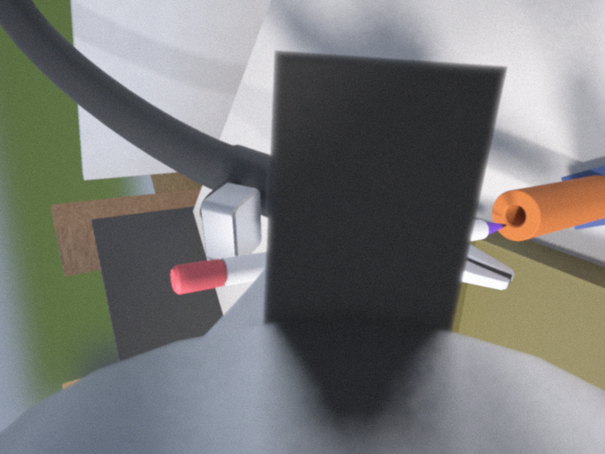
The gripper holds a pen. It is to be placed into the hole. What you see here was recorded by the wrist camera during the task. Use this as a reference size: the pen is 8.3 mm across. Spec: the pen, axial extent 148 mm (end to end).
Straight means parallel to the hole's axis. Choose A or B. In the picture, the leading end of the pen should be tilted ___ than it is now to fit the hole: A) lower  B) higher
B

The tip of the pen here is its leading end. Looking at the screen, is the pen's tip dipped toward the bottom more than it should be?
Yes

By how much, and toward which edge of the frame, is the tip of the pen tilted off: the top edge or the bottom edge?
2° toward the bottom edge

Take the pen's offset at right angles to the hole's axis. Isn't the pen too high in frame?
No

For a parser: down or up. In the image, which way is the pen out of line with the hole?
down

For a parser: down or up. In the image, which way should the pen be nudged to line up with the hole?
up

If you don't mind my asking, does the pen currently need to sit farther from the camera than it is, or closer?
closer

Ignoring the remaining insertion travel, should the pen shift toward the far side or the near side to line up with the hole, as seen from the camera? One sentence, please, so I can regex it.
It should shift toward the near side.
